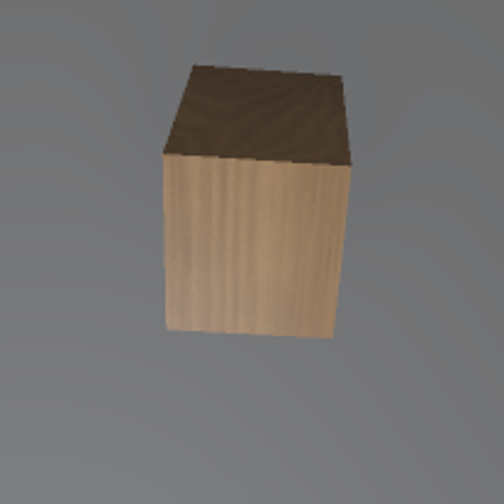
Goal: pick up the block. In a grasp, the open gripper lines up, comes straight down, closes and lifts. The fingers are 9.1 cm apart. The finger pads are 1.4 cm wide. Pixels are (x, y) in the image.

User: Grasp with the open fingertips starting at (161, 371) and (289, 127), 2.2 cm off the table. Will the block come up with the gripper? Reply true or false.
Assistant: false
